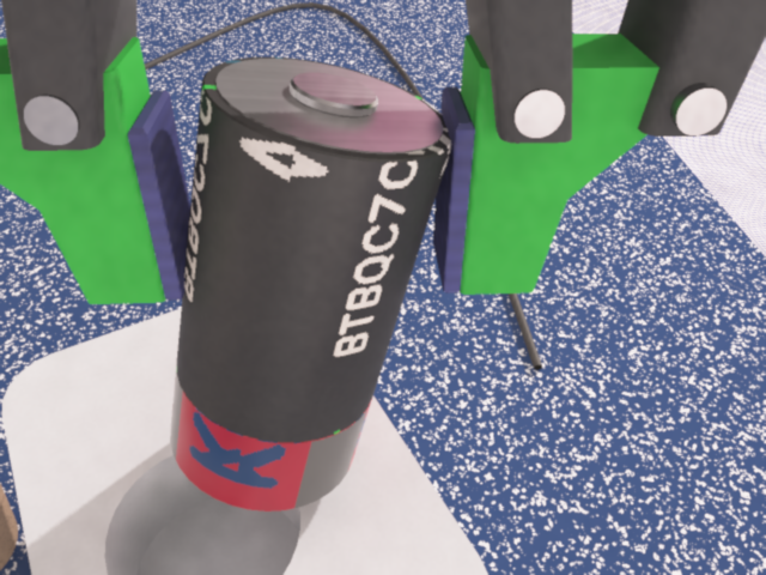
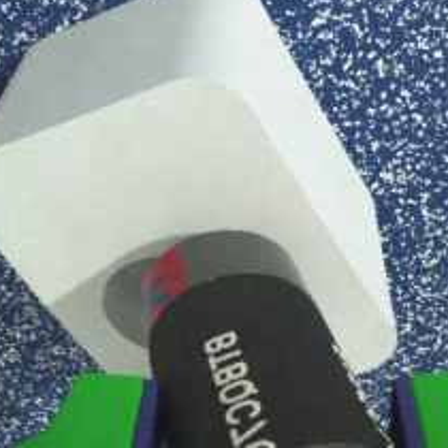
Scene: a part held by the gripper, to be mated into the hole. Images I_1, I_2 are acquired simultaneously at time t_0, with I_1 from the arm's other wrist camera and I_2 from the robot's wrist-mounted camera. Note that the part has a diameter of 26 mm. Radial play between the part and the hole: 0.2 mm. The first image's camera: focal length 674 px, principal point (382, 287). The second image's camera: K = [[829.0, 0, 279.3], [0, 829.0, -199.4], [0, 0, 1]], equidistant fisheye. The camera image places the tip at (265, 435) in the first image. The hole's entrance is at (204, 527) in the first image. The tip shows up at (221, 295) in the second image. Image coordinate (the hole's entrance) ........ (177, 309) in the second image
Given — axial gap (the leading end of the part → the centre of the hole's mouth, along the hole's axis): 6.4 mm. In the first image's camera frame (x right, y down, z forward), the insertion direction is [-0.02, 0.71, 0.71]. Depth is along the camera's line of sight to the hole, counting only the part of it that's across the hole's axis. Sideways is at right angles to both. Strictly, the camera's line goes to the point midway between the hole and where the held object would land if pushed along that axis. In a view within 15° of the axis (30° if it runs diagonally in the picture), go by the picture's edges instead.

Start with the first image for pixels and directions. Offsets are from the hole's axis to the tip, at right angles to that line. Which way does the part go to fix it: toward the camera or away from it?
Toward the camera, 7 mm.
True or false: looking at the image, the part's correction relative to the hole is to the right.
False
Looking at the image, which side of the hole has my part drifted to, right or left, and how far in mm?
Right, 11 mm
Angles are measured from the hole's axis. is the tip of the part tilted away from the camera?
no
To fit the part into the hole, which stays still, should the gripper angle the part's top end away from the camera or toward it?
Angle the top end 5 degrees toward the camera.
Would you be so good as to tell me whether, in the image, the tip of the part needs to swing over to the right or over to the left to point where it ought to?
It needs to swing 16° over to the right.
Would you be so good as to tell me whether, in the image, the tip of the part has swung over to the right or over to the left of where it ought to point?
It has swung 16° over to the left.
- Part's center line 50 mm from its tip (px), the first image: (333, 100)
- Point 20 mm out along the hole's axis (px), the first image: (175, 449)
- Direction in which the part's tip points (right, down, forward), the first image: [-0.23, 0.81, 0.54]
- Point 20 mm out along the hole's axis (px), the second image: (166, 395)
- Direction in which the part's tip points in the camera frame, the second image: [-0.24, -0.01, 0.97]
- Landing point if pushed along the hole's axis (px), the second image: (223, 269)
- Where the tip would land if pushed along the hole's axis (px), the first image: (269, 459)
